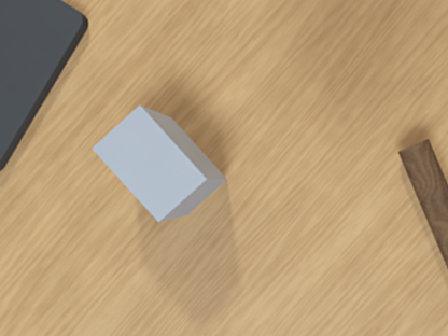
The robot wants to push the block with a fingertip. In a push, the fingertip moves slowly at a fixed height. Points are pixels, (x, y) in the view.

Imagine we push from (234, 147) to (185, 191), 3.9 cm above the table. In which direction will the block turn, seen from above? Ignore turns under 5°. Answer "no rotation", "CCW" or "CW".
CW
